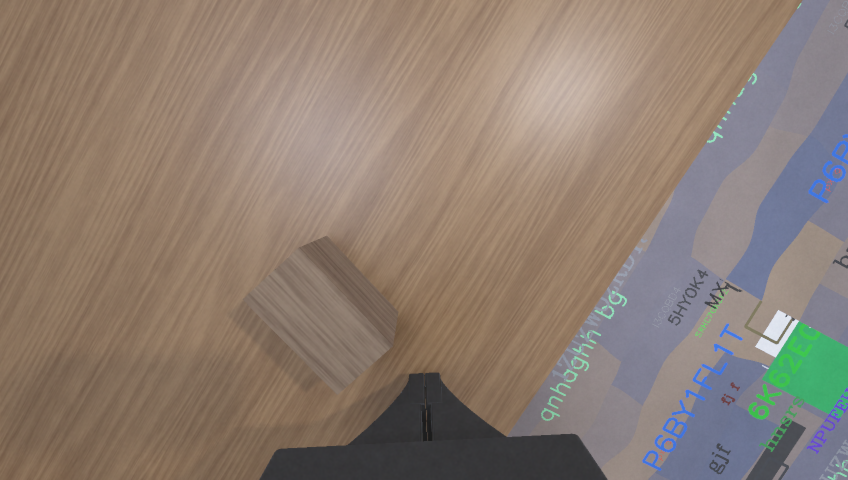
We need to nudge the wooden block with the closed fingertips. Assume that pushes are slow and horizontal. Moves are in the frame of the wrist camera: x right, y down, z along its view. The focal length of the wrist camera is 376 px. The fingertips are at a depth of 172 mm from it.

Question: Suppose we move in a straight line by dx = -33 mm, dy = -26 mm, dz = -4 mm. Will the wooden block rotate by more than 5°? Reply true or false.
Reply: true

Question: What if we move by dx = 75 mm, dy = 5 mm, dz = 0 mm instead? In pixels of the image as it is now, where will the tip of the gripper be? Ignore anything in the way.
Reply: (587, 403)

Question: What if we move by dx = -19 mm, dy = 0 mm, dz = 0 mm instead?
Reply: (384, 392)

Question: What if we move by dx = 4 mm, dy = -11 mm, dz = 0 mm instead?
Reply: (433, 367)
